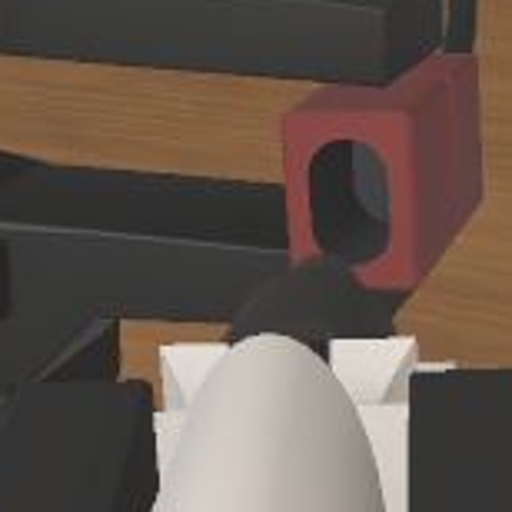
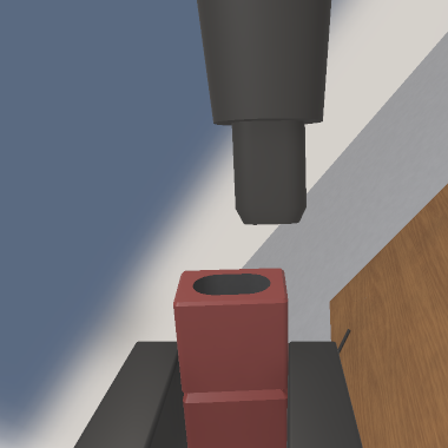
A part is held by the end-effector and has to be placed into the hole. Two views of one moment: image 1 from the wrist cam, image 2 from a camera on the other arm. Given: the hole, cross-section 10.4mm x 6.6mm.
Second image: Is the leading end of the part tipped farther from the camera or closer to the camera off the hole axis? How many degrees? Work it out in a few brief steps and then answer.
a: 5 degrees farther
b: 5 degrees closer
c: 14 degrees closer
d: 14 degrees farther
If it were straight, the part would be seen about 71° from end-on
It's seen about 85° from end-on
Its rear end leans 85 - 71 = 14° farther from the camera, so its leading end points closer to the camera
=> c
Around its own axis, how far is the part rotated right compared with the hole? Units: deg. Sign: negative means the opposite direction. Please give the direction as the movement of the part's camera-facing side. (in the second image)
-1
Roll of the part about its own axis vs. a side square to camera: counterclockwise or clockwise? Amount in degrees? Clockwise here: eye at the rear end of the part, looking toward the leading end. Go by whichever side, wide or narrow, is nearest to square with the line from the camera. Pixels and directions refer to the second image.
1 degree counterclockwise
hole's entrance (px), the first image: [349, 203]
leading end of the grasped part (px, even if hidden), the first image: [326, 303]
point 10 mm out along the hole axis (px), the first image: [311, 239]
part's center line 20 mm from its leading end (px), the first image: [307, 405]
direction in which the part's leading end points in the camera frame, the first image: [-0.01, -0.29, 0.96]
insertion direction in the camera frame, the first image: [0.22, -0.30, 0.93]
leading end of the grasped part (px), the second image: [271, 222]
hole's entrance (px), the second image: [231, 283]
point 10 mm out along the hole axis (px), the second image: [228, 212]
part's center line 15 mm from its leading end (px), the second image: [267, 101]
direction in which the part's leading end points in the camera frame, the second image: [0.02, 0.98, 0.20]
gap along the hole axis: 8.4 mm
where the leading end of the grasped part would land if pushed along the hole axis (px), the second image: [272, 281]
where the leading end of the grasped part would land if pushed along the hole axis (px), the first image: [356, 269]
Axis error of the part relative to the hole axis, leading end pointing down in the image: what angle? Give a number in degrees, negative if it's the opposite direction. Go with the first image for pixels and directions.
1
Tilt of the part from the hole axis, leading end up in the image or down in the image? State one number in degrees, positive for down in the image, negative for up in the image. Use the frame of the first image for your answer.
1
